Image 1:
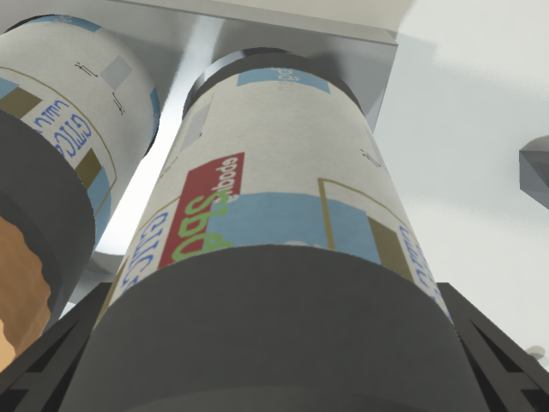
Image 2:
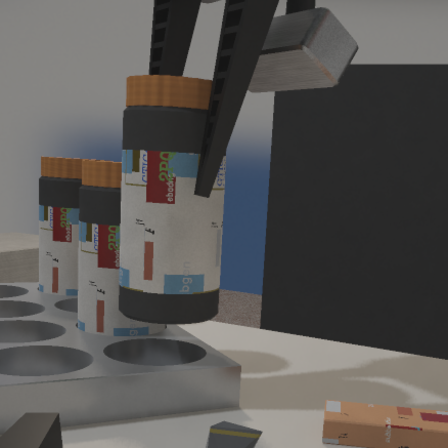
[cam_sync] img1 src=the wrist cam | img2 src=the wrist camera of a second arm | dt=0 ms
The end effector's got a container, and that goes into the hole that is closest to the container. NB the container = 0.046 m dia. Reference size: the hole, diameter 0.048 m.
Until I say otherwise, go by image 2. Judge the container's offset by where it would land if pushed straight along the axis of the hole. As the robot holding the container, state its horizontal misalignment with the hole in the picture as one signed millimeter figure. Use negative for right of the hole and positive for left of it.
-6 mm
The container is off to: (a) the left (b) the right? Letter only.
b
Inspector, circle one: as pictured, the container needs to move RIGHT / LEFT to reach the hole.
Left
